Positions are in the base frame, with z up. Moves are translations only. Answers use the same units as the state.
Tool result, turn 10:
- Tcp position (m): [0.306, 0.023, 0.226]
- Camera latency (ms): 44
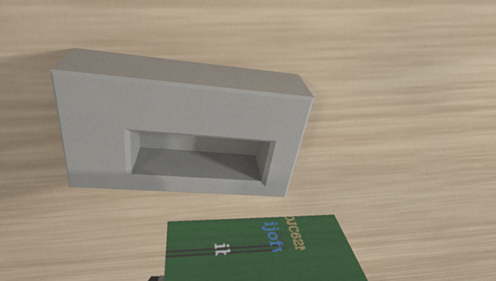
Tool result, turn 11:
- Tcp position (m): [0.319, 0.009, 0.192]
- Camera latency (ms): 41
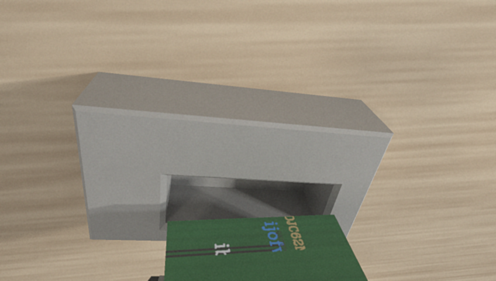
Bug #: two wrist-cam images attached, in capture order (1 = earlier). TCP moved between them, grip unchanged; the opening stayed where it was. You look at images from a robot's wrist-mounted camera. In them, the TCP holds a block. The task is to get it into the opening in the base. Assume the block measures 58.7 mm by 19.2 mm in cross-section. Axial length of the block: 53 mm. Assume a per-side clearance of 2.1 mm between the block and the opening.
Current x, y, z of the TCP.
[0.319, 0.009, 0.192]

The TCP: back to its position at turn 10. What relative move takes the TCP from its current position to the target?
[-0.013, 0.014, 0.034]

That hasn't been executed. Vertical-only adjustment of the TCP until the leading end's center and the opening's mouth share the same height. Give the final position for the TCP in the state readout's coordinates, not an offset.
[0.319, 0.009, 0.181]

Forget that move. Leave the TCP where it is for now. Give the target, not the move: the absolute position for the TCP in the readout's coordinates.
[0.319, 0.009, 0.192]
